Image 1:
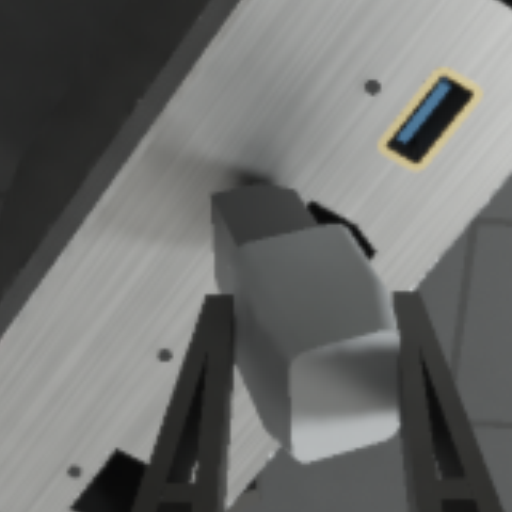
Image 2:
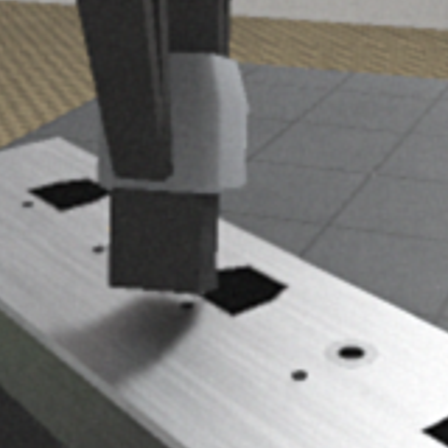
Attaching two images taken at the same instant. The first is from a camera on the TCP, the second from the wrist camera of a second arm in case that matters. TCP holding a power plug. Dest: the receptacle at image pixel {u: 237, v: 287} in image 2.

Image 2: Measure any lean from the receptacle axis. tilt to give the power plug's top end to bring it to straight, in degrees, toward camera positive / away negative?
+19°
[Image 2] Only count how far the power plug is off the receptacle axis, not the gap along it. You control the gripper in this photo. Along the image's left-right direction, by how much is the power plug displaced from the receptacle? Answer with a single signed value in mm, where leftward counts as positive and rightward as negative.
+9.7 mm
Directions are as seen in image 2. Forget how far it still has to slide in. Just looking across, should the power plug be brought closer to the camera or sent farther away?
farther away
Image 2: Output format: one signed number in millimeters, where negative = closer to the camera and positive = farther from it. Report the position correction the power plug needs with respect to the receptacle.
4.9
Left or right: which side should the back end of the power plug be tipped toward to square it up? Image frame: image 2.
Left
